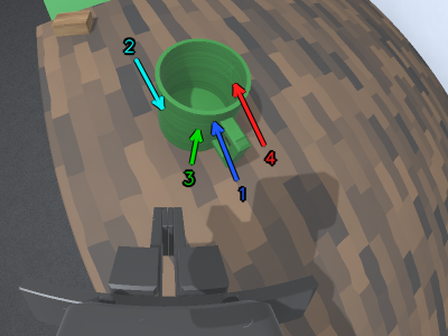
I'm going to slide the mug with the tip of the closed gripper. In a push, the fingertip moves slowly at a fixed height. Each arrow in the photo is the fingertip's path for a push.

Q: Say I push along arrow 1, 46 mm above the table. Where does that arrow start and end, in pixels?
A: From [236, 179] to [214, 123]

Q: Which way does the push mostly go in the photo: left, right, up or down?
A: up

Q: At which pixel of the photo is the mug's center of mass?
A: [201, 106]

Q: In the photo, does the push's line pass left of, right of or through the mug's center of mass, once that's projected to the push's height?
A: Through it

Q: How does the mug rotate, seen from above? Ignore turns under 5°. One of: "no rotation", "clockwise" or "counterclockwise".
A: no rotation
